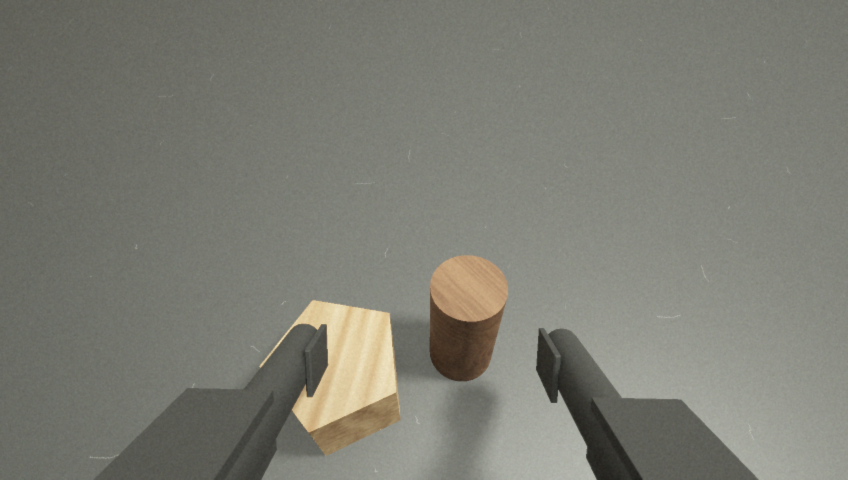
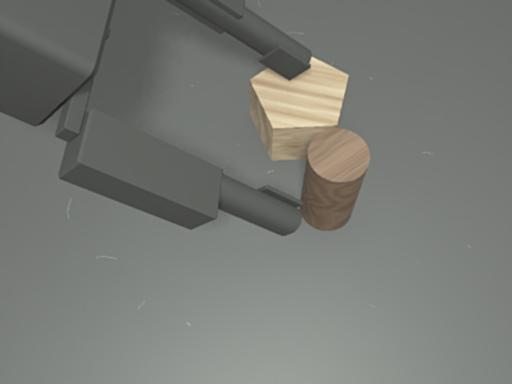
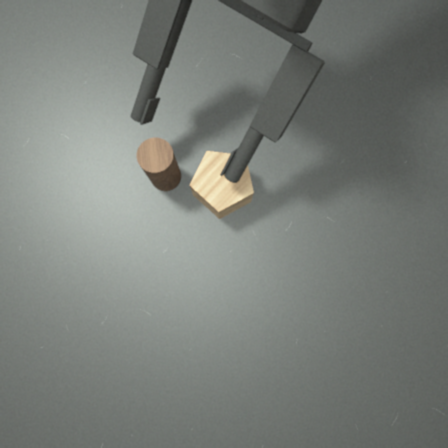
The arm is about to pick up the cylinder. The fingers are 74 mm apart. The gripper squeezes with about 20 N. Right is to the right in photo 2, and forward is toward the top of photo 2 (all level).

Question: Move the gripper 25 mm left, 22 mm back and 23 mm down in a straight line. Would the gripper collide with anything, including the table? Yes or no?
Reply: Yes
